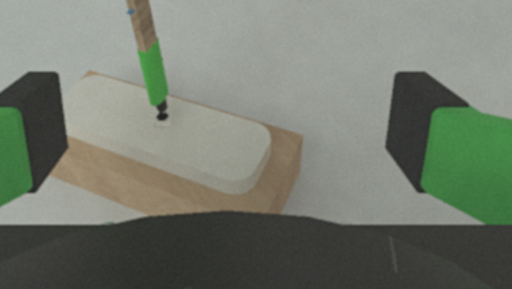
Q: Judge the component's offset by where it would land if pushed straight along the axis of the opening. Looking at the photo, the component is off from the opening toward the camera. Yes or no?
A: No
